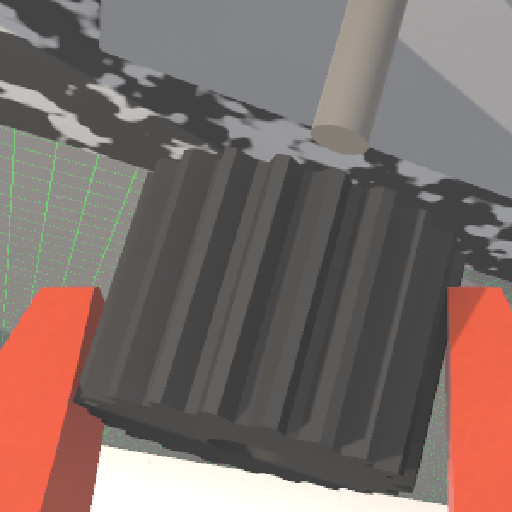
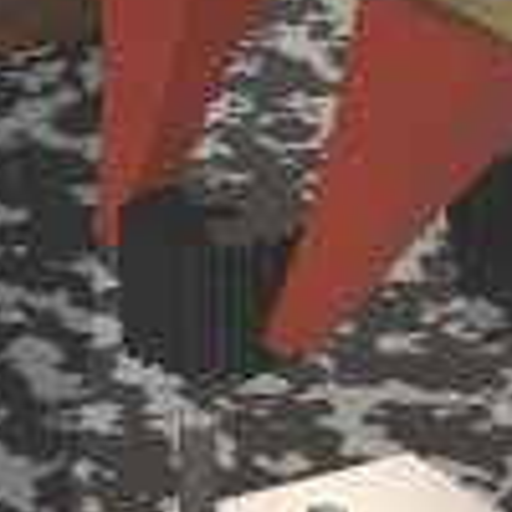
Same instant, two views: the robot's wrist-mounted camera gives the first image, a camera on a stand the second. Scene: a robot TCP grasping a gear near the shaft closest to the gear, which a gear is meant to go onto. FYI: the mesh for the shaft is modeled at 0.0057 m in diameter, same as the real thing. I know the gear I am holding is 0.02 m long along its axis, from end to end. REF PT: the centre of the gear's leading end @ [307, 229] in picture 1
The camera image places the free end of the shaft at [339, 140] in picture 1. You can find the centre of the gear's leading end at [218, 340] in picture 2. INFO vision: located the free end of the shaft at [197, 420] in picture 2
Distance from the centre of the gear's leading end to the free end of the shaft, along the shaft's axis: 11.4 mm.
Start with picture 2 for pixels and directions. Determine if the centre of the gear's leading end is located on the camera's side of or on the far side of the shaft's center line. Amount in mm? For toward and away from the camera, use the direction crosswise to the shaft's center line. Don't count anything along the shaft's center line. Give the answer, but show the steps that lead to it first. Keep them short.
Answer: Picture 2: leading end at [218, 340], shaft at [197, 420]
Picture 1: leading end at [307, 229], shaft at [339, 140]
Let g be the gap along the axis, d the offset away from picture 2's camera, and s the offset to the right in picture 2
s ≈ 3.3 mm
In picture 2 it looks 11.7 mm out along the axis: 0.91 g + 0.41 d = 11.7
In picture 1 it looks -0.6 mm across the axis (right is positive): -0.8 d + 0.59 s = -0.6
Solving: g = 11.4 mm, d = 3.2 mm
Final answer: Far side, 3.2 mm
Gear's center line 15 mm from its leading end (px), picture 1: [263, 389]
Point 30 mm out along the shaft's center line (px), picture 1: [256, 439]
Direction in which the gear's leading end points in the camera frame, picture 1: [0.22, -0.94, 0.27]
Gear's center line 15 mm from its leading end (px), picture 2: [216, 246]
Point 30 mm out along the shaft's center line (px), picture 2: [193, 232]
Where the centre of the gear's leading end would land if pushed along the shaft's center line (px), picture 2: [219, 410]
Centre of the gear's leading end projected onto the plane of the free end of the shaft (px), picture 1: [338, 117]
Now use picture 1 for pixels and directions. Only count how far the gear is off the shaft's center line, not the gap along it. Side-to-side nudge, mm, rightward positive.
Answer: 0.7 mm
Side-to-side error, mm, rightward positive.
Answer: -0.7 mm
